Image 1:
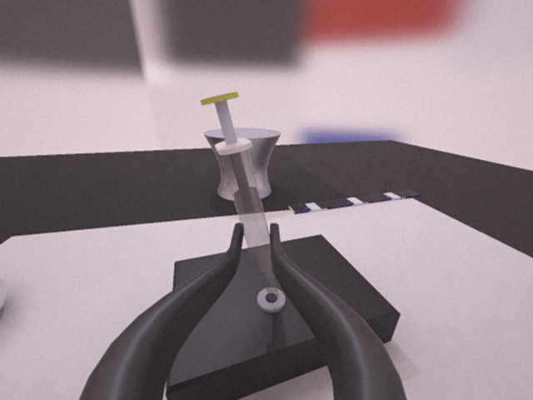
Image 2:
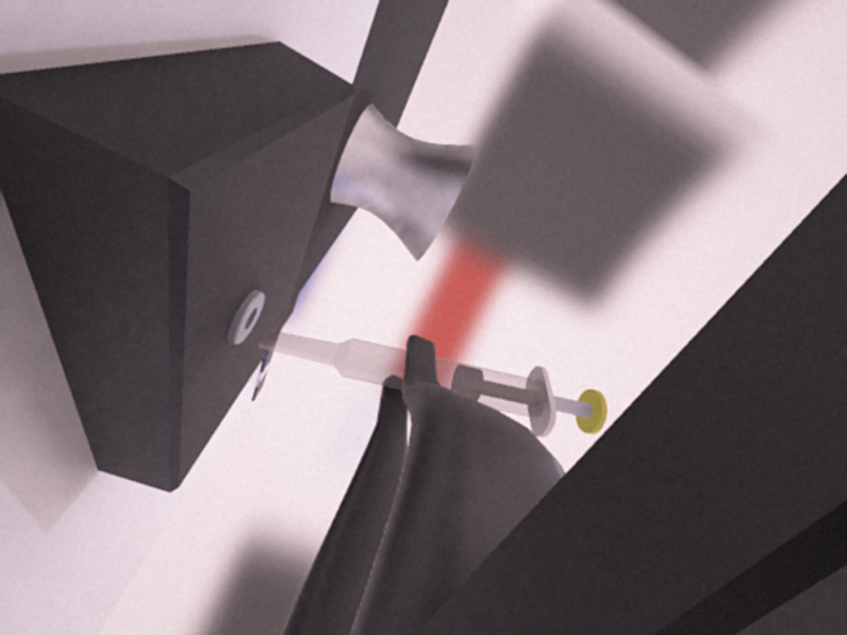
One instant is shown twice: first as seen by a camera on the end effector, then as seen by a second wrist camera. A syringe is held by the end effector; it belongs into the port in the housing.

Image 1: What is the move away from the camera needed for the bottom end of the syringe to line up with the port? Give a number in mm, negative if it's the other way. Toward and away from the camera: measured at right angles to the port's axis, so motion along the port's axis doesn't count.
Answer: 4
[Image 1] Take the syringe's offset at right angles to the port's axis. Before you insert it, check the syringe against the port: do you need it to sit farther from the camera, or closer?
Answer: Farther
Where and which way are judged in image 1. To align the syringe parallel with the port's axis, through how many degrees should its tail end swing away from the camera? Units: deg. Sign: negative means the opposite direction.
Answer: 1.1
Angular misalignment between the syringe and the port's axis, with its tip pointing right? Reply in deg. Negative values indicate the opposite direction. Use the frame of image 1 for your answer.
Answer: 12.7
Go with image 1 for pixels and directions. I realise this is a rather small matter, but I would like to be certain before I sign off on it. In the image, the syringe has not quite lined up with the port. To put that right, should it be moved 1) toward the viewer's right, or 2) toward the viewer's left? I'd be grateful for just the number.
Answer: 2
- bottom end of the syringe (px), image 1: (274, 297)
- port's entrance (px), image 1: (271, 297)
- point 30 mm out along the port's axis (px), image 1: (272, 249)
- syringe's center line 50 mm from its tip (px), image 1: (249, 205)
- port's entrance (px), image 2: (251, 318)
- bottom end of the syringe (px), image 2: (262, 338)
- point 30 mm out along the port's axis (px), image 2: (359, 365)
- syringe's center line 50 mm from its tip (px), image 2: (455, 381)
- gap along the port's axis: 5 mm
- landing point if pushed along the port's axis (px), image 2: (242, 330)
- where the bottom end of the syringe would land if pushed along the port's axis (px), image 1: (273, 304)
